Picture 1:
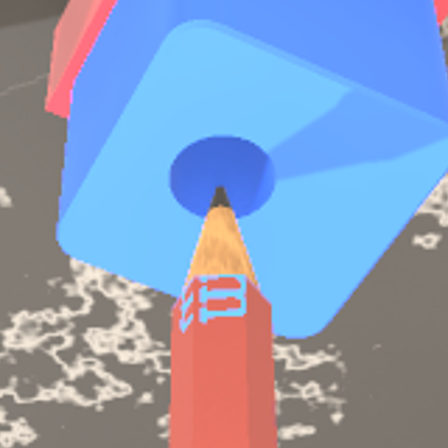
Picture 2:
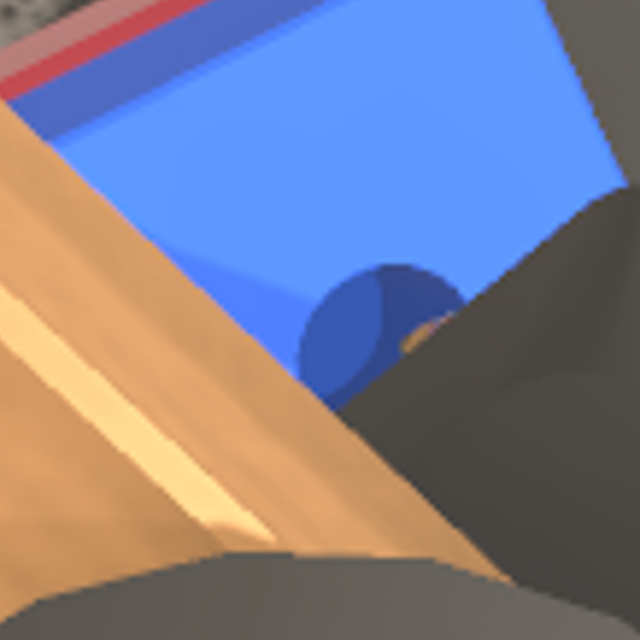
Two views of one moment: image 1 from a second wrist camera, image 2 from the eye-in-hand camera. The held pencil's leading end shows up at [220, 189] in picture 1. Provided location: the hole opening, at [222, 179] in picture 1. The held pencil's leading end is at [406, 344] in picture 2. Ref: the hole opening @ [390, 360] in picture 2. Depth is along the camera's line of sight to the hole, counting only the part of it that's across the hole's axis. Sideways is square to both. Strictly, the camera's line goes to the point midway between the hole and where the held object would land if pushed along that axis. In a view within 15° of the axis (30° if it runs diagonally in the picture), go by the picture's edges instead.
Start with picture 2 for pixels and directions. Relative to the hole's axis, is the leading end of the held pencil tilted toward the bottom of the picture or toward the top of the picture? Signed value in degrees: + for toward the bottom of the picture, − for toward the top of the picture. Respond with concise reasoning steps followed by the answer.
Leading end at [406, 344]
10 mm back along its center line: [459, 360]
If it were straight, that would be at [454, 367]
The difference has a component of 8.6 px toward the top of the picture
At about 18.09 px/mm, that's 8.6 / 18.09 = 0.5 mm
Its rear end leans asin(0.5 / 10) = 3° that way, so its leading end points toward the bottom of the picture
=> +3
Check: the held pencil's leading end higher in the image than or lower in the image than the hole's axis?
Higher
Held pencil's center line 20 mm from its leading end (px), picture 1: [221, 324]
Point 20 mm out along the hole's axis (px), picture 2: [490, 409]
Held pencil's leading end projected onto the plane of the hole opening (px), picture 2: [405, 344]
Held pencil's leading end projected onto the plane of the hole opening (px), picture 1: [220, 188]
